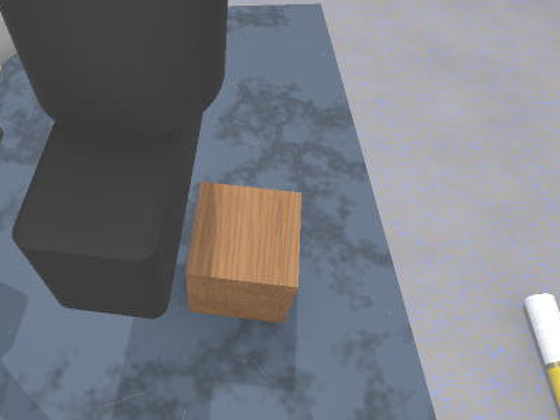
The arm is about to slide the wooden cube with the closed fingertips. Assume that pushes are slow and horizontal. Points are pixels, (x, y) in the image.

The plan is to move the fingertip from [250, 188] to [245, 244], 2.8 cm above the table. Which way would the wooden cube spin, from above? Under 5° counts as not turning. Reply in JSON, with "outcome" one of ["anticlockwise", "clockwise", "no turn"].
{"outcome": "no turn"}
